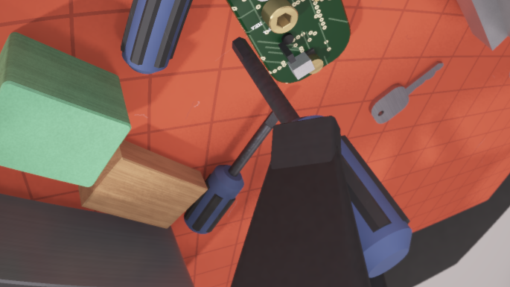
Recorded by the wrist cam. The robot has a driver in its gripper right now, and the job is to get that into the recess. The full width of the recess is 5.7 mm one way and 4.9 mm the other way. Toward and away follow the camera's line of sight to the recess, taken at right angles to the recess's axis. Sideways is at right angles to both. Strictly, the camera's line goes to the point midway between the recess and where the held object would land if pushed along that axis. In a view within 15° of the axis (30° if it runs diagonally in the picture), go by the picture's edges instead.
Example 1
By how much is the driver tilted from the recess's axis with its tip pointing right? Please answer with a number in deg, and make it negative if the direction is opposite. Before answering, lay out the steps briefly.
Tip at (238, 42)
50 mm back along its center line: (313, 154)
If it were straight, that would be at (311, 154)
The difference has a component of 1.4 px right
At about 4.11 px/mm, that's 1.4 / 4.11 = 0.3 mm
Its back end leans asin(0.3 / 50) = 0° that way
Final answer: 0

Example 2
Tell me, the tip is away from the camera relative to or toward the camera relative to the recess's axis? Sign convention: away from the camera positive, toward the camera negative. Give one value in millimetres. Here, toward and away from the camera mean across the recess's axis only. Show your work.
Tip at (238, 42), recess at (284, 20)
Gap along the axis ≈ 3.4 mm
Pushed straight in, it lands at (234, 37)
Its miss has a component of 16.3 px toward the camera
Scale that way ≈ 2.32 px/mm
Offset = 16.3 / 2.32 = 7.0 mm
Final answer: -7.0

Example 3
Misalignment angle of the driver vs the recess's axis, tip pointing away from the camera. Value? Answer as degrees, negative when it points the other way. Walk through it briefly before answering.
Tip at (238, 42)
50 mm back along its center line: (313, 154)
If it were straight, that would be at (311, 154)
The difference has a component of 1.8 px away from the camera
At about 2.23 px/mm, that's 1.8 / 2.23 = 0.8 mm
Its back end leans asin(0.8 / 50) = 1° that way, so its tip points toward the camera
Final answer: -1

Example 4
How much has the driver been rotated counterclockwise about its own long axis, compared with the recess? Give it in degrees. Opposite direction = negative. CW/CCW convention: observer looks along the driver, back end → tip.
1

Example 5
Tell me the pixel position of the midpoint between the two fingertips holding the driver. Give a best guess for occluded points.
(321, 151)

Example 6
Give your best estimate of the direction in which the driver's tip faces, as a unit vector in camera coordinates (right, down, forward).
[-0.51, -0.70, 0.51]

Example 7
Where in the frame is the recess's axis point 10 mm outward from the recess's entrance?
(297, 36)

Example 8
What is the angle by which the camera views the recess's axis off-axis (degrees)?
41°
